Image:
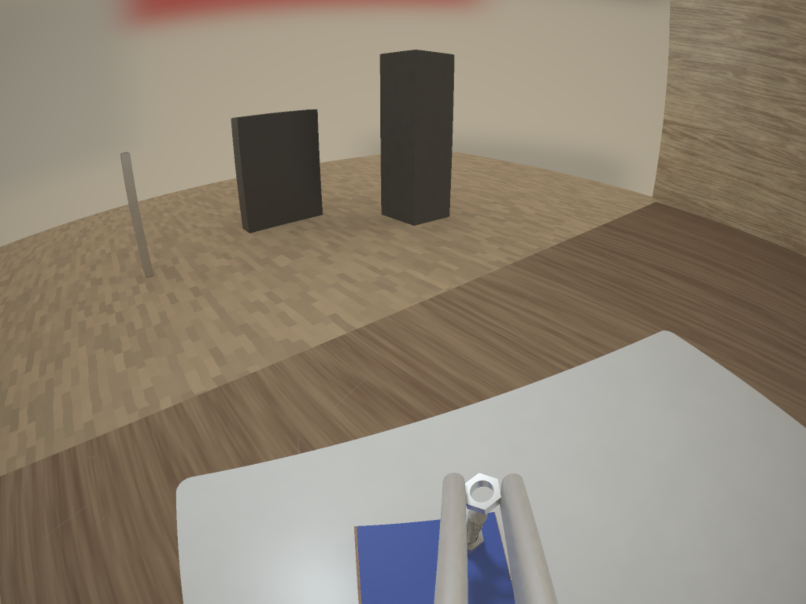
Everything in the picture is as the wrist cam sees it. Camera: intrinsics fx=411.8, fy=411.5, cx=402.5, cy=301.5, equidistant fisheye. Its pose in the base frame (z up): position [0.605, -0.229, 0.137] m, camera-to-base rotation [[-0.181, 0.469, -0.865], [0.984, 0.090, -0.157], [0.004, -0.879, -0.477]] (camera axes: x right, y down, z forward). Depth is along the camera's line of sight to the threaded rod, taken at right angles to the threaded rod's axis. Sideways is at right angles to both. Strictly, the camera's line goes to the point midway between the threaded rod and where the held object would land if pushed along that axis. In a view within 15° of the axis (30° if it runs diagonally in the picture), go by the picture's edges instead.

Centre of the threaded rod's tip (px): [477, 514]
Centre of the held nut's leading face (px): [482, 497]
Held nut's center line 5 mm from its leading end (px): [482, 492]
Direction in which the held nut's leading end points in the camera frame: [0.22, 0.72, 0.66]
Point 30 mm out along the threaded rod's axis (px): [492, 480]
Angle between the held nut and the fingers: 53 degrees
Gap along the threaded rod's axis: 11.2 mm
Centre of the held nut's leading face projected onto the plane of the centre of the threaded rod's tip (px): [477, 508]
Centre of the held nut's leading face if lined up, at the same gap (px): [482, 503]

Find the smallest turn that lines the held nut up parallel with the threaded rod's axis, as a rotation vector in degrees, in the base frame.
[-12, -7, 2]

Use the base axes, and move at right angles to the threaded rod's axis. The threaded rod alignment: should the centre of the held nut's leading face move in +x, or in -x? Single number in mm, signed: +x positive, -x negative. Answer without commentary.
2.5

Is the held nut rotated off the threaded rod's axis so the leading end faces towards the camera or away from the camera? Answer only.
Away

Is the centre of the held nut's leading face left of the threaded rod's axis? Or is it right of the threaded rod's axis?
Left

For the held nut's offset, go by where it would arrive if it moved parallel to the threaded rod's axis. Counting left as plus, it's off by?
0.9 mm

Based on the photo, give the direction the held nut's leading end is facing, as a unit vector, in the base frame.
[-0.27, 0.17, -0.95]

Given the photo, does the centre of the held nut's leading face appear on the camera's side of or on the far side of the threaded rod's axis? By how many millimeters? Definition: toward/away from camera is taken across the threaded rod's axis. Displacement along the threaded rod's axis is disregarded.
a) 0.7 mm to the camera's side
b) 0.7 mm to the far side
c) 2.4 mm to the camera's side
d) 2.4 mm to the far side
d

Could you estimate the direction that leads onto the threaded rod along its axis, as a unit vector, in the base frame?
[-0.16, -0.05, -0.99]

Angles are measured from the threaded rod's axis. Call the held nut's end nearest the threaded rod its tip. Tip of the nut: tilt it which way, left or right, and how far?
10° to the left

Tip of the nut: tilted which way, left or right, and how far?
10° to the right
